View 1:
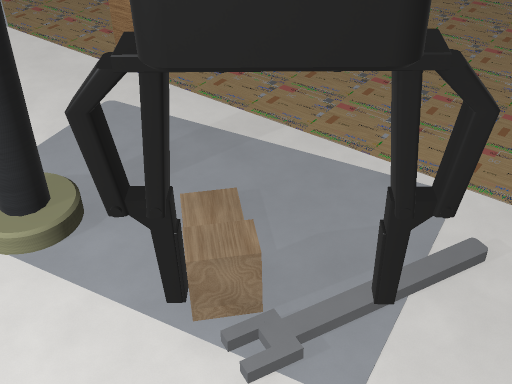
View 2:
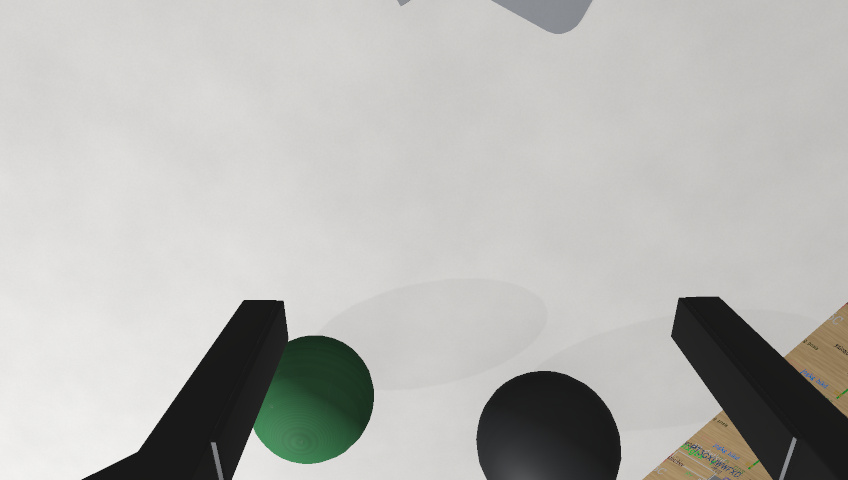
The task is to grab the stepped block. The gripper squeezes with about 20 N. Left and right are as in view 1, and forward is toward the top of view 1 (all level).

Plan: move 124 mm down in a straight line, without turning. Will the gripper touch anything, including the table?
No
